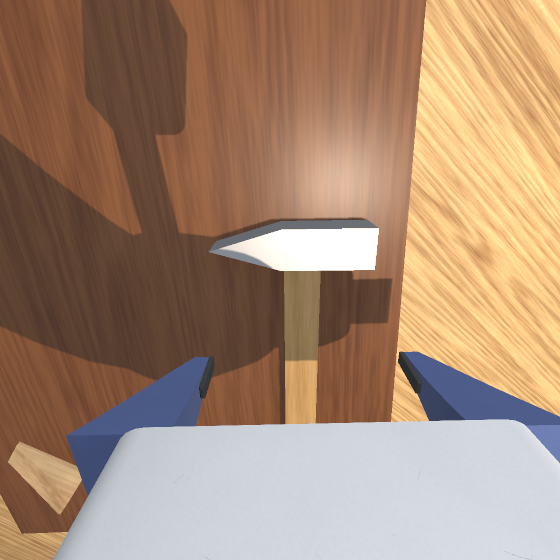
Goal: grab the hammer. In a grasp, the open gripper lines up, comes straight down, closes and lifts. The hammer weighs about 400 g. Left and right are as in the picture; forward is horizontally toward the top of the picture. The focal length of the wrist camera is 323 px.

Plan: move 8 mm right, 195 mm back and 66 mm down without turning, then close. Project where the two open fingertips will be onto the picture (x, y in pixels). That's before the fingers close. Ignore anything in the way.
(253, 499) and (352, 497)

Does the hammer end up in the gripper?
No.
